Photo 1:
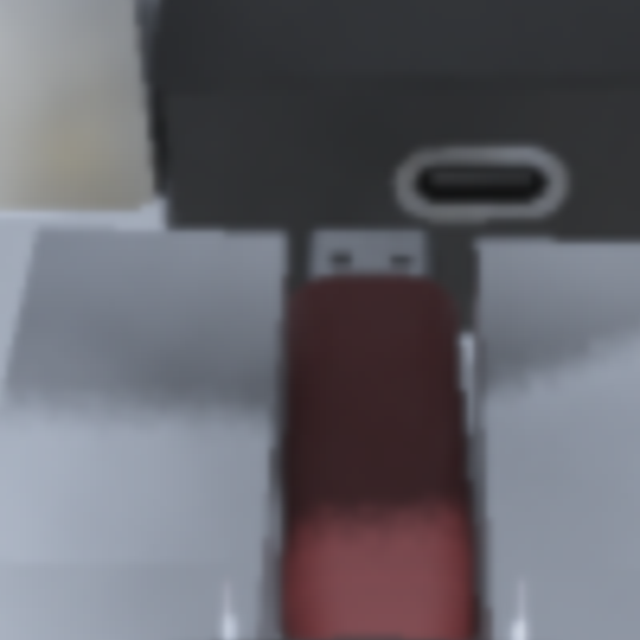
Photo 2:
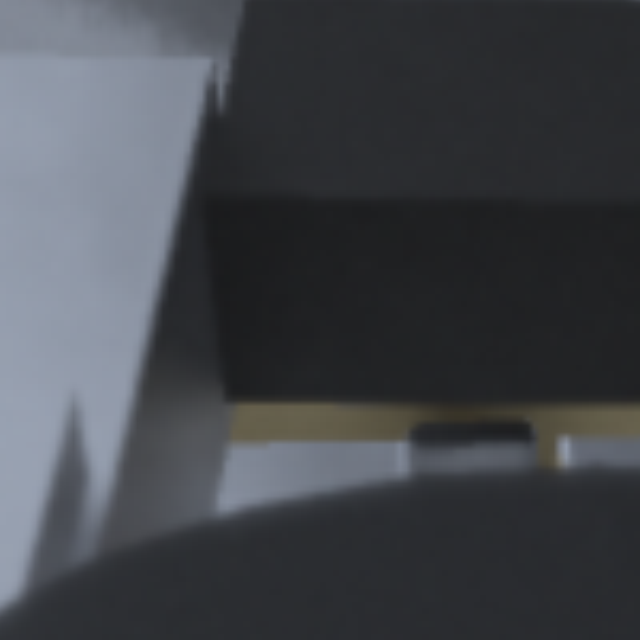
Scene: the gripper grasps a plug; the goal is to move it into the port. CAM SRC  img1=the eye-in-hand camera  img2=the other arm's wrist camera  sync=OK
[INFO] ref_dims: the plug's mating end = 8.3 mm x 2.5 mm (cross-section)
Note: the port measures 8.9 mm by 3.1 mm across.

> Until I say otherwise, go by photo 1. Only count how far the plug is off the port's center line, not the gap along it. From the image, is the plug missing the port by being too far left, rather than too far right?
Yes
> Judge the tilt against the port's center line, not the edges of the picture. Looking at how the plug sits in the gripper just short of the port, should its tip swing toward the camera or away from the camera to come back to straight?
Its tip should swing 3° away from the camera.
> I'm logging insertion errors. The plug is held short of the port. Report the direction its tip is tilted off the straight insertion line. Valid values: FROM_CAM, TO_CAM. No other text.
TO_CAM
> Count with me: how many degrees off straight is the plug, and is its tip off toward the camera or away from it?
3 degrees, toward the camera.
